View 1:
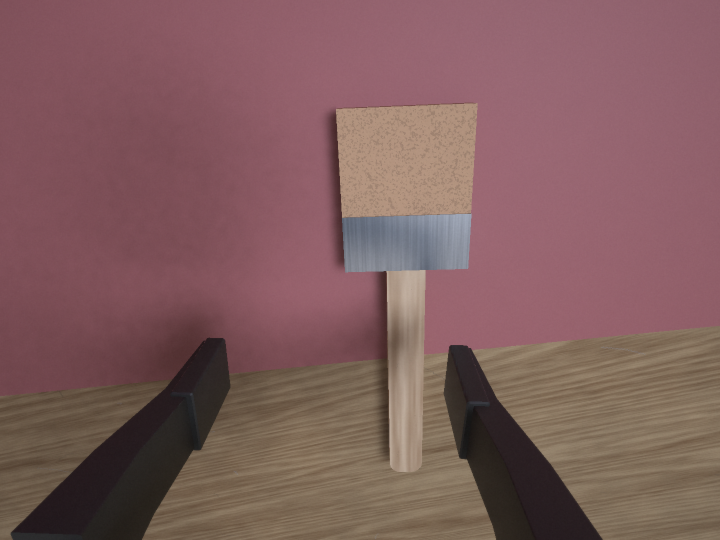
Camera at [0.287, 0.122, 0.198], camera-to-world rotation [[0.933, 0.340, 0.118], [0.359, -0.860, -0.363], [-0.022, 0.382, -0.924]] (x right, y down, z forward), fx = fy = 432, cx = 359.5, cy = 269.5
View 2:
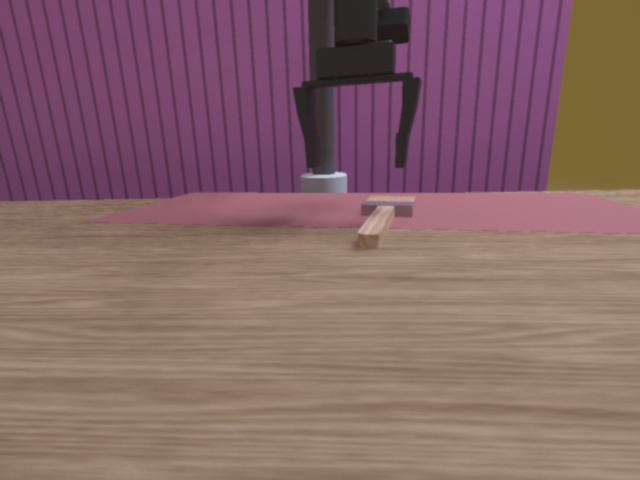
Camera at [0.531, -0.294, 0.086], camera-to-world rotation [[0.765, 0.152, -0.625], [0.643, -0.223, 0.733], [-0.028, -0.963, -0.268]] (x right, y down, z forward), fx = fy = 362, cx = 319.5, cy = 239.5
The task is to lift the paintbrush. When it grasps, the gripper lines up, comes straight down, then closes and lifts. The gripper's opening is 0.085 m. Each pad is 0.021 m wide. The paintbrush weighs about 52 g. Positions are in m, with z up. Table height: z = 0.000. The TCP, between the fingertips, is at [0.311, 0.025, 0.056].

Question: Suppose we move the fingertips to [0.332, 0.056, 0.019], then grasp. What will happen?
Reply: The fingers miss it, and close on air.

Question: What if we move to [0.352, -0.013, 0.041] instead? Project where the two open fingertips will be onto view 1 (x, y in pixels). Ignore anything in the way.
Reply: [303, 436] and [485, 442]

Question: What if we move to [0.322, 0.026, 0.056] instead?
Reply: [255, 369] and [472, 376]
